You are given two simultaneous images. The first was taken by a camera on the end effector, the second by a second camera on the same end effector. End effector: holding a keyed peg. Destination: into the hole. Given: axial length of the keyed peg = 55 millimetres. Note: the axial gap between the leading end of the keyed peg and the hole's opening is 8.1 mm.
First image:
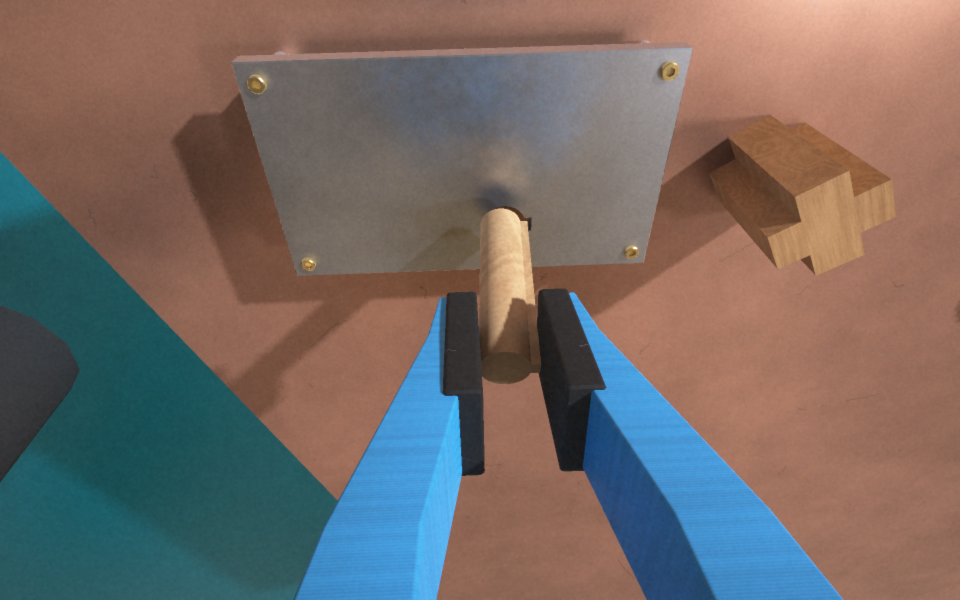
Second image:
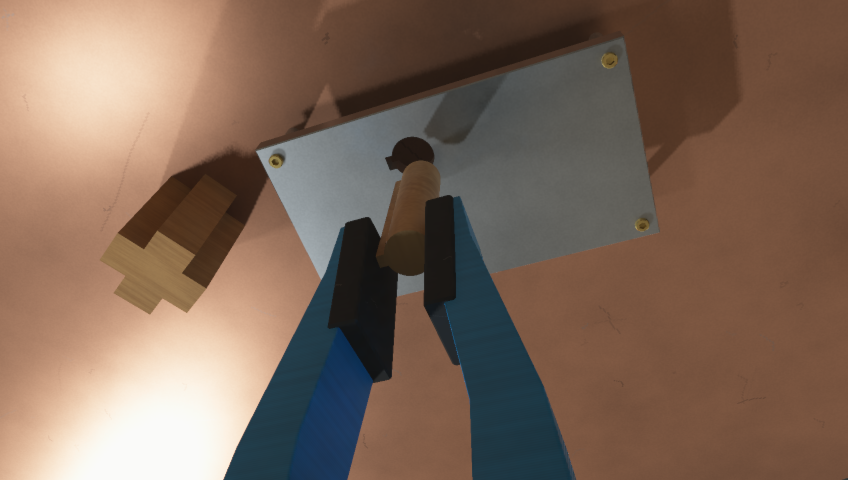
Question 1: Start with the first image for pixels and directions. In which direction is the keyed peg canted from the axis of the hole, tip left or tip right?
right

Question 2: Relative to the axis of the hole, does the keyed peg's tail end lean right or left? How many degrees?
4° left

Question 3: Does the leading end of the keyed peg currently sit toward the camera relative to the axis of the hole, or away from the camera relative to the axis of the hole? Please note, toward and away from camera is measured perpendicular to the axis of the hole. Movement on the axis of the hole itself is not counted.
toward

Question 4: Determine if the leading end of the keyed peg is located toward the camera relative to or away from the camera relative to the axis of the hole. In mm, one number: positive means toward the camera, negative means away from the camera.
5.2

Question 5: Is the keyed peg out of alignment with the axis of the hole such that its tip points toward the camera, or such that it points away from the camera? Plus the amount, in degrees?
5° toward

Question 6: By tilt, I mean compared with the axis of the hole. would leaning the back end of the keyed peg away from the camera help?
no

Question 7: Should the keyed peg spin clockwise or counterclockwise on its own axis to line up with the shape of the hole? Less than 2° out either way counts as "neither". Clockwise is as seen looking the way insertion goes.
neither
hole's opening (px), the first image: [503, 225]
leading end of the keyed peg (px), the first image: [500, 225]
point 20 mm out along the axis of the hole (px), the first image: [509, 260]
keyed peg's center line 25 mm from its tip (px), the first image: [502, 280]
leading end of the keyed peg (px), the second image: [421, 179]
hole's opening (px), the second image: [413, 156]
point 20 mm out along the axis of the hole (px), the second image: [407, 183]
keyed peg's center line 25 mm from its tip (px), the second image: [416, 207]
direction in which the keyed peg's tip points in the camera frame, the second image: [0.04, -0.41, 0.91]
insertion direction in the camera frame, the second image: [0.05, -0.51, 0.86]
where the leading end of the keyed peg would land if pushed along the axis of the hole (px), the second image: [423, 168]
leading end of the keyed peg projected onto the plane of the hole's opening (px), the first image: [498, 212]

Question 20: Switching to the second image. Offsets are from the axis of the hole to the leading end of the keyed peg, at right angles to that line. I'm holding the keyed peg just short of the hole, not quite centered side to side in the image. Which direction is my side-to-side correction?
Leftward.

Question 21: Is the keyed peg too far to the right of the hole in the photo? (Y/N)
Y
